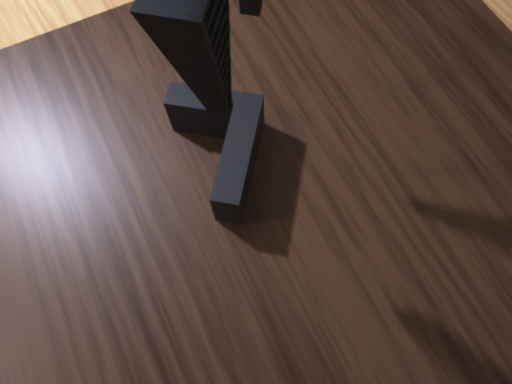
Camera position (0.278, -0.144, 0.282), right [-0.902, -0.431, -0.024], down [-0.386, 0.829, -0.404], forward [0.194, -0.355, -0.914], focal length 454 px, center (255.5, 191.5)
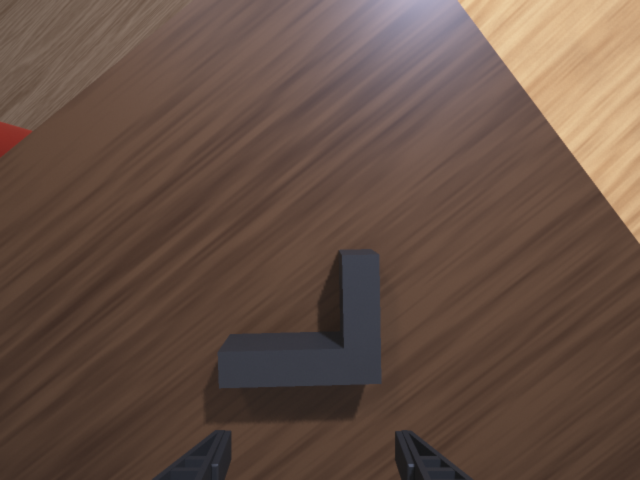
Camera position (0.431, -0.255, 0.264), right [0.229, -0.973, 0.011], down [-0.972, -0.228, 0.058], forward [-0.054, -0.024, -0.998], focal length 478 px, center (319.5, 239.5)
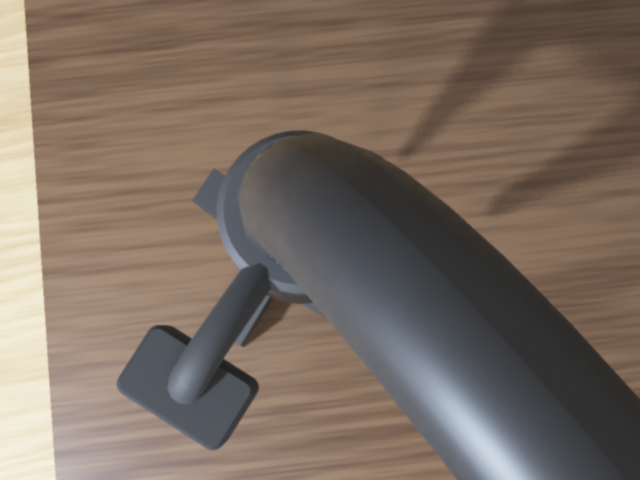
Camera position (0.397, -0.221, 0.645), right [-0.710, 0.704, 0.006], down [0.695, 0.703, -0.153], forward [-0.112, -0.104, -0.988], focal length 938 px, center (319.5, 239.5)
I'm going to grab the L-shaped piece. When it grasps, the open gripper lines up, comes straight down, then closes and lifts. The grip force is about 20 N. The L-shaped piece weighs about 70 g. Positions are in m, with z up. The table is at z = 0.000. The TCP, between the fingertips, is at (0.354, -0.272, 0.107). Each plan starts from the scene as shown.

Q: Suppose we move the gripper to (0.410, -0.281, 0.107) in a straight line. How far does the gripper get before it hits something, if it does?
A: All the way

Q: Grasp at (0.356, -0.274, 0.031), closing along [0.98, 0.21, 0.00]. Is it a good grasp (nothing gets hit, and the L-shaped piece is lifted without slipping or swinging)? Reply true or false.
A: true

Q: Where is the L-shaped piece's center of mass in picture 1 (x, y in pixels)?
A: (226, 140)

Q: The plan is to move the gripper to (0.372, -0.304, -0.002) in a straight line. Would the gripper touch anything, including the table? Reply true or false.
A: true

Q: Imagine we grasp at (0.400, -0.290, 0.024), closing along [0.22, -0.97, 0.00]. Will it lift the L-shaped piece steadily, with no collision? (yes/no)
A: yes

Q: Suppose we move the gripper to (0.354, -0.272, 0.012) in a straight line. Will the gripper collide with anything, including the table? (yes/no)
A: yes

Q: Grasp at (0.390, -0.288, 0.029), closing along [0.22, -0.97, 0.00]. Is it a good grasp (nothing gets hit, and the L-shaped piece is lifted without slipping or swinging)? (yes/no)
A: yes

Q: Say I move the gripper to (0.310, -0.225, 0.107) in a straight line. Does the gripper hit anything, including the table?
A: No.

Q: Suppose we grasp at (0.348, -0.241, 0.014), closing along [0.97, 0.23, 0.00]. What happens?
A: It's held firmly, and lifts cleanly.

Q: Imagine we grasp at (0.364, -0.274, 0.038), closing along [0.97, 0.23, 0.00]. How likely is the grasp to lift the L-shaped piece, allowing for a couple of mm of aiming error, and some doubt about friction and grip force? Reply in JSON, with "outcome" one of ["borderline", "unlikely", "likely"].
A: {"outcome": "unlikely"}

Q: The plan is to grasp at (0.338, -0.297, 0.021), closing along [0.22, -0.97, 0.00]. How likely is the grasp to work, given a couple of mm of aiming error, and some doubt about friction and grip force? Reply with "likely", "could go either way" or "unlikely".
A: unlikely

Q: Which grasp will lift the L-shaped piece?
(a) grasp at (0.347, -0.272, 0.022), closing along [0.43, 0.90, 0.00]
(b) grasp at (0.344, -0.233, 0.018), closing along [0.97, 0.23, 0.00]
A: (b)

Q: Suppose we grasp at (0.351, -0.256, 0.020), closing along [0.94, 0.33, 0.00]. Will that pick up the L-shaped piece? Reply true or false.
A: true

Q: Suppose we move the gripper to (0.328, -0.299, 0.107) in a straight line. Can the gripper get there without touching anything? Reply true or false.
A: true
